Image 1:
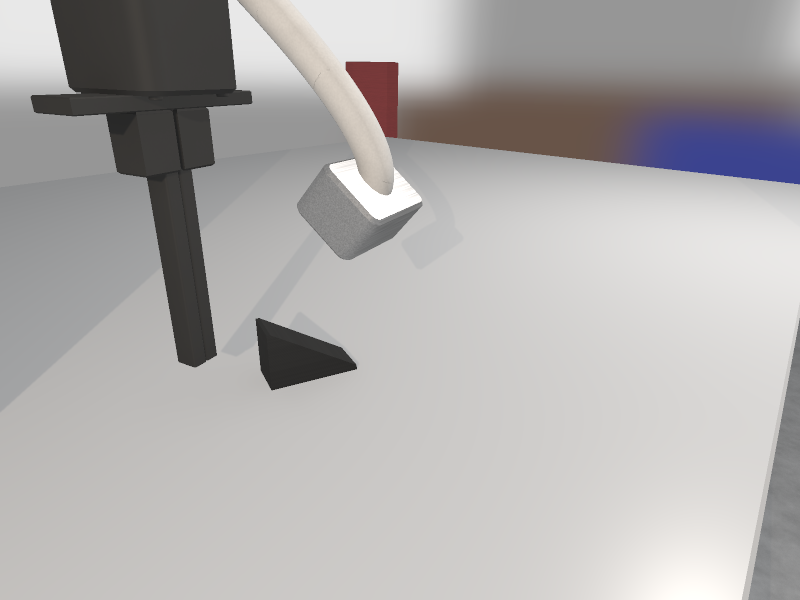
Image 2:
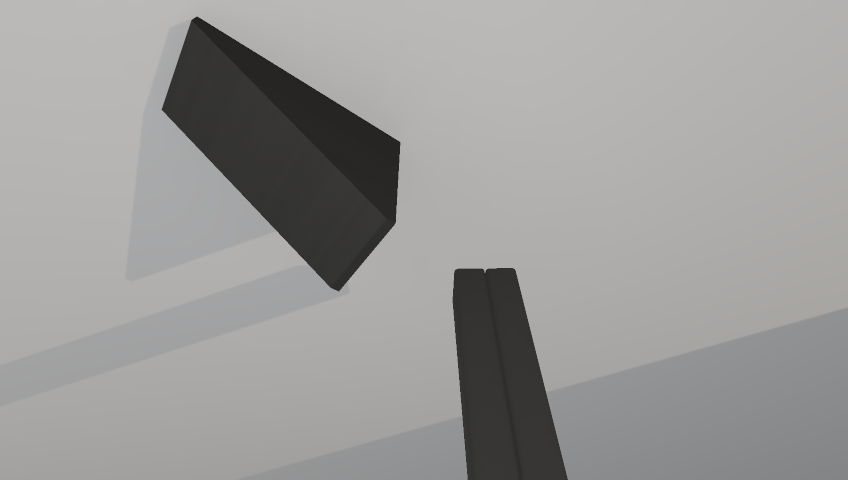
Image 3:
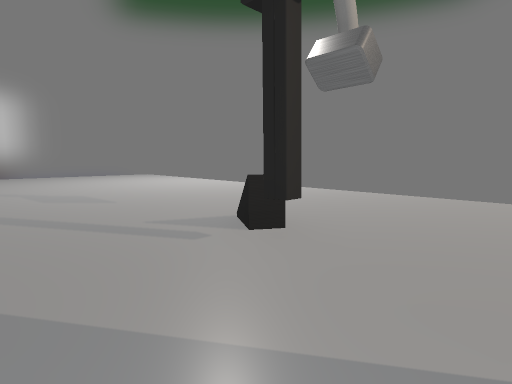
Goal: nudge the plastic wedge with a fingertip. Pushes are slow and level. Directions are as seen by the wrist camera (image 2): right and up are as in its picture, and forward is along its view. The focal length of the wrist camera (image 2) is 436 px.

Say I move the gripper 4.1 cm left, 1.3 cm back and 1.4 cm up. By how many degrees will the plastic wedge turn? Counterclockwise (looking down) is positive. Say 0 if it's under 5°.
-22

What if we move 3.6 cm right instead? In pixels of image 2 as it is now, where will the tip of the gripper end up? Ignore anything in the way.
[625, 286]
